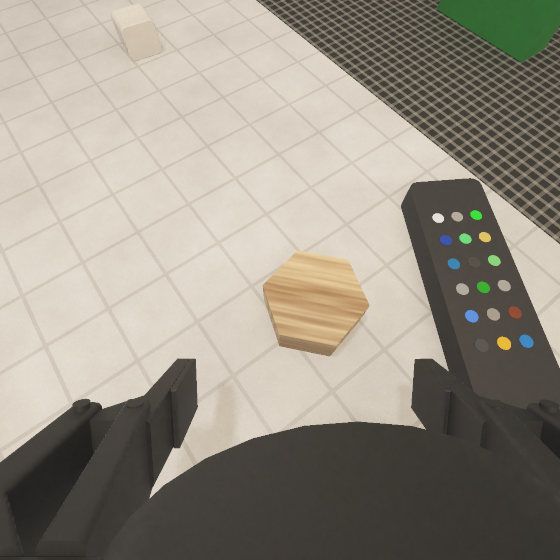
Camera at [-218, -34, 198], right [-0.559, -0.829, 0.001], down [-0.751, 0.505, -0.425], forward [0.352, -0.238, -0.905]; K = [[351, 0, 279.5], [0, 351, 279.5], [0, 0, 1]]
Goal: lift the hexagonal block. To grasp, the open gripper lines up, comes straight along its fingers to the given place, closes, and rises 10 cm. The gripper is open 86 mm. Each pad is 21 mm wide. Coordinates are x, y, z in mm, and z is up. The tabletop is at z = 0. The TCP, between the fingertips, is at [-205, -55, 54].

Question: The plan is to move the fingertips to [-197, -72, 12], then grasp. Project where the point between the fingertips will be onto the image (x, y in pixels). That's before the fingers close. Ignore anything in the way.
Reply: [317, 363]

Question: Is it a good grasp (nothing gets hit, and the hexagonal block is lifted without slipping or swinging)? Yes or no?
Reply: No

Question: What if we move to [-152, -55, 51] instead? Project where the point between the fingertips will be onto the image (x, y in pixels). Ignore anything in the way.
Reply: [237, 287]

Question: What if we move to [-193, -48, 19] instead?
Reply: [274, 381]

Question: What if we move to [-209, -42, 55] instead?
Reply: [284, 411]

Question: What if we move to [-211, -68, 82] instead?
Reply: [352, 363]

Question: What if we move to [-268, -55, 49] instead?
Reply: [408, 539]

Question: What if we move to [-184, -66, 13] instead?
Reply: [294, 350]
